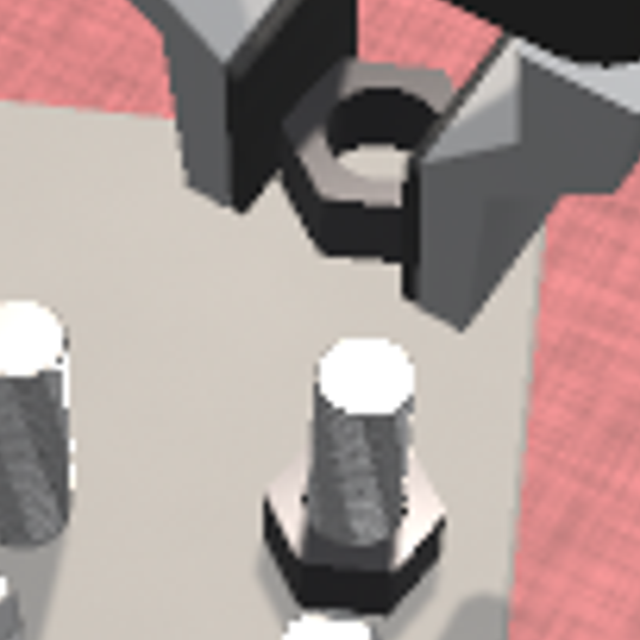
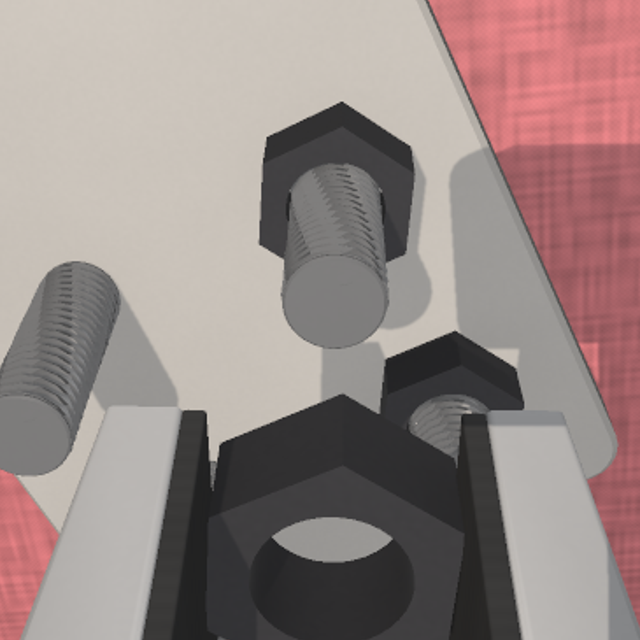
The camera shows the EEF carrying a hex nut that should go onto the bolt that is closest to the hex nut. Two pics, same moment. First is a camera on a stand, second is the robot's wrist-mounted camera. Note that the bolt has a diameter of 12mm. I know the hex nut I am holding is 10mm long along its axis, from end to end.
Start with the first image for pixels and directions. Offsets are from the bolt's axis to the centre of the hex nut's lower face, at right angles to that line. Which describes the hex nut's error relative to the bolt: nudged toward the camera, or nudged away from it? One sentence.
It's nudged toward the camera.
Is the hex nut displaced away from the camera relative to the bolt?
No
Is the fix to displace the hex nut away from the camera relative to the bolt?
Yes
